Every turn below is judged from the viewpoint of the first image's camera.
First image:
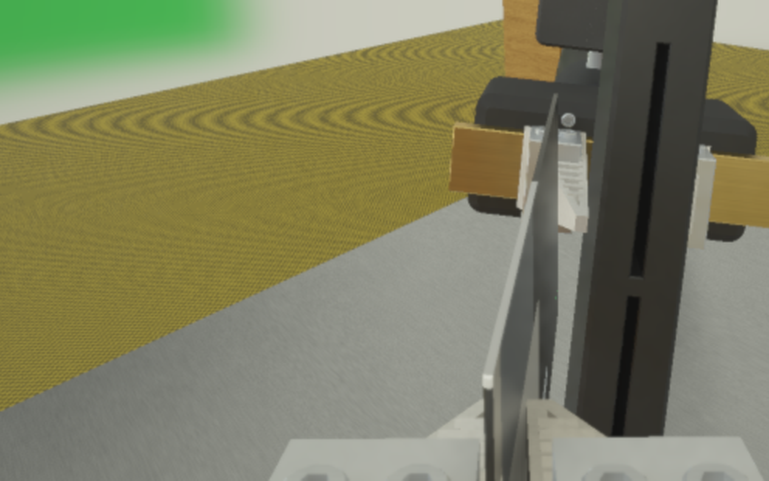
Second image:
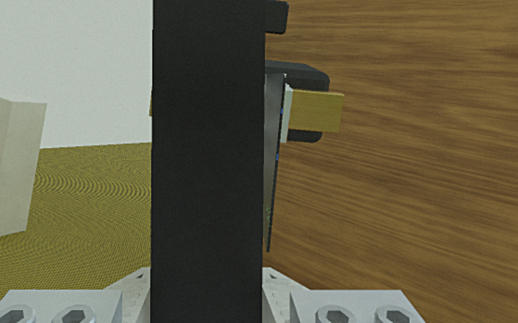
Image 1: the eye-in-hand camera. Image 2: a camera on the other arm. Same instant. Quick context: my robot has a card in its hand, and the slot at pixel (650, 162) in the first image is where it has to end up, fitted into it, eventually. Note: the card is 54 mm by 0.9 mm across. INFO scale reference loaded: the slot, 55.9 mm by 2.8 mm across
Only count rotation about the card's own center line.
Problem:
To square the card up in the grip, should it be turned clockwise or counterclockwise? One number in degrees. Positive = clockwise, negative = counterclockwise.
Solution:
1
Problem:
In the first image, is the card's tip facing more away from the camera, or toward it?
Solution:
away
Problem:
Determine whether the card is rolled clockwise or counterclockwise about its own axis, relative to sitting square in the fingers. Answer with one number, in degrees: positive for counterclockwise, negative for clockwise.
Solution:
1
